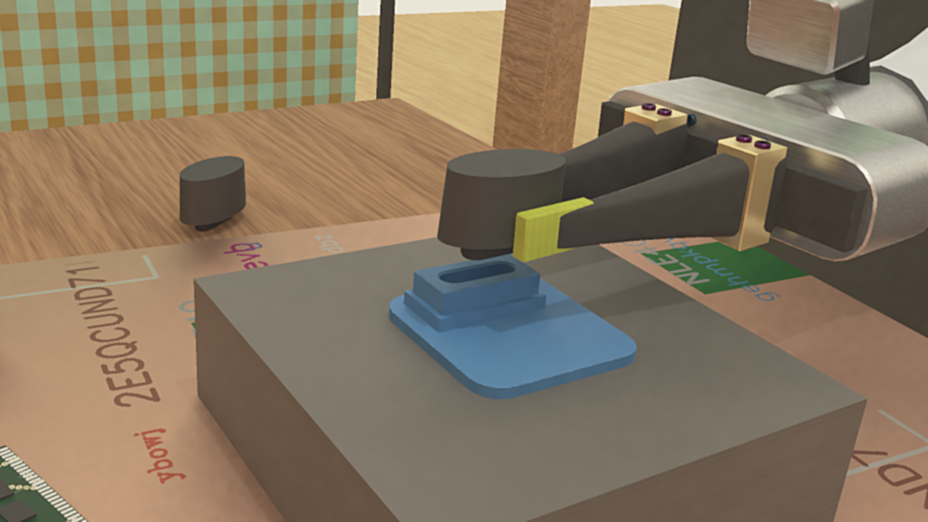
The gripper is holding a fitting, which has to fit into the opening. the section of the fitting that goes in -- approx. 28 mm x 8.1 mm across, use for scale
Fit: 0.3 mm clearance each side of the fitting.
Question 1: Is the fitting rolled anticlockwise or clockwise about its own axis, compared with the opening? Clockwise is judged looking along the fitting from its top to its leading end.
anticlockwise

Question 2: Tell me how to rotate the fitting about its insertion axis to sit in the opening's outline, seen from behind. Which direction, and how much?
Clockwise, 5 degrees

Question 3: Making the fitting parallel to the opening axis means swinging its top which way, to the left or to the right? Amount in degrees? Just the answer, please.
1 degree left

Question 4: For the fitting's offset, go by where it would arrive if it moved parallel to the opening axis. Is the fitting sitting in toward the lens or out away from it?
in
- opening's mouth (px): (477, 271)
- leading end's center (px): (496, 250)
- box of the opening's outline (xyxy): [440, 261, 514, 282]
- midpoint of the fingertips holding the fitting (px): (488, 221)
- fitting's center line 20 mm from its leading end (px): (503, 193)
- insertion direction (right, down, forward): [-0.07, 0.91, 0.40]
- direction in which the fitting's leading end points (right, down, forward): [-0.10, 0.91, 0.40]

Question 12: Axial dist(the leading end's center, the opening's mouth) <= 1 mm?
no
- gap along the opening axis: 10.4 mm
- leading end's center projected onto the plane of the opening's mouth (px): (493, 280)
